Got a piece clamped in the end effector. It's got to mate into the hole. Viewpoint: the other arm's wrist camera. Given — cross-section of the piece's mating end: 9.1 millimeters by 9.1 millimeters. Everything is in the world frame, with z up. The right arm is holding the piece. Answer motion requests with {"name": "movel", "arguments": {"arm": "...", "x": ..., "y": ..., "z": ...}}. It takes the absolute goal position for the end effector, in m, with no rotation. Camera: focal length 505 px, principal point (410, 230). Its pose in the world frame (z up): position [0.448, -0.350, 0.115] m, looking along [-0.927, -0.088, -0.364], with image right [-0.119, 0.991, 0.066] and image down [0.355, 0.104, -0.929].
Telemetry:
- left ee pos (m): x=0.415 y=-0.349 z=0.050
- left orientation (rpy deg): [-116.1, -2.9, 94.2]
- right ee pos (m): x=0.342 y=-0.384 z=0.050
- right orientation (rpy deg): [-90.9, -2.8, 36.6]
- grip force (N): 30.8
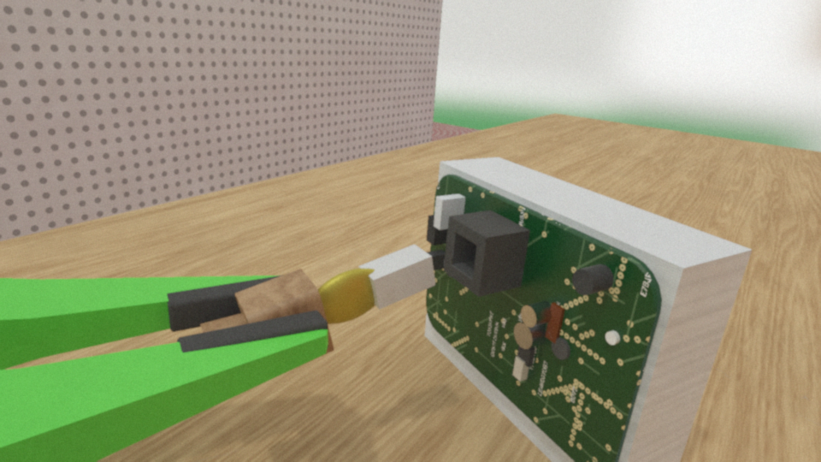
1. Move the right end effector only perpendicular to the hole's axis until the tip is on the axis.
{"name": "movel", "arguments": {"arm": "right", "x": 0.343, "y": -0.383, "z": 0.051}}
